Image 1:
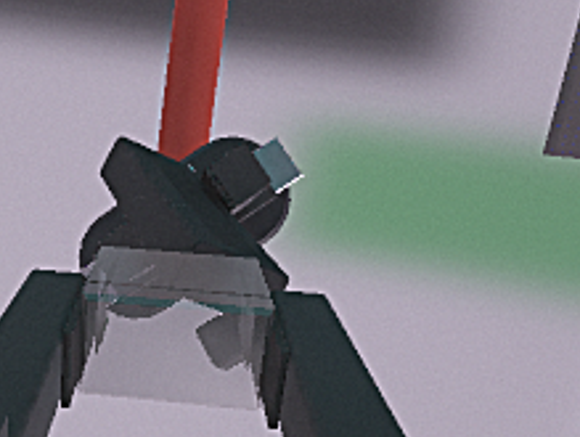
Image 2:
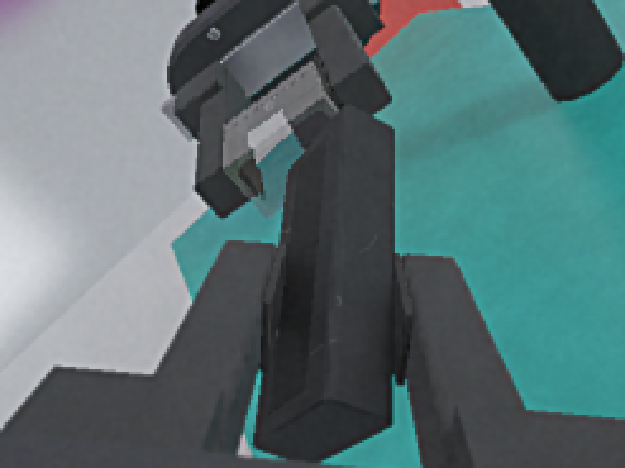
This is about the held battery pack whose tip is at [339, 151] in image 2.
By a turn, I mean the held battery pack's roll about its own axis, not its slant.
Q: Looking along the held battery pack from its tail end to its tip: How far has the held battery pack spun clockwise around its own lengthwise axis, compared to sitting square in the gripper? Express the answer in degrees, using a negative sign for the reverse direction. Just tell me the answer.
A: 30
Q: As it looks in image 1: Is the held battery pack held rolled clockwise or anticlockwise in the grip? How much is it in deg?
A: Anticlockwise, 30°
